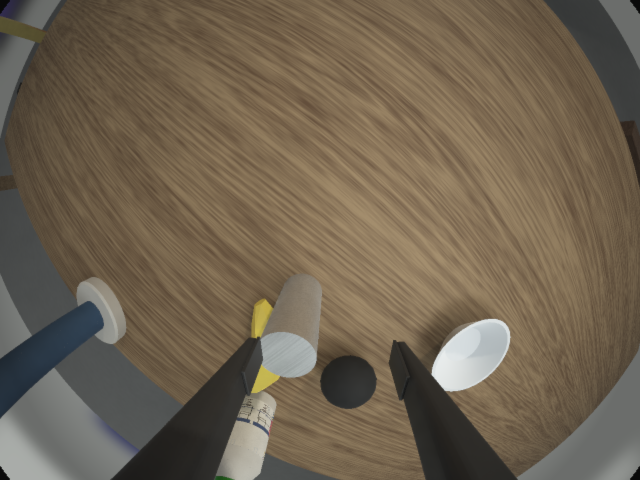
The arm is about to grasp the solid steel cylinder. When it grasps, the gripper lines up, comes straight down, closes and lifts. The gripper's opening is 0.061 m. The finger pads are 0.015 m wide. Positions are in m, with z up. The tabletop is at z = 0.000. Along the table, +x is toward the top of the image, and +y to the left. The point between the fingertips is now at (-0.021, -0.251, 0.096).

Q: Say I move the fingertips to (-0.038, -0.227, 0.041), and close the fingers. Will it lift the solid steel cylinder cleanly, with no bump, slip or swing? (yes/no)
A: yes
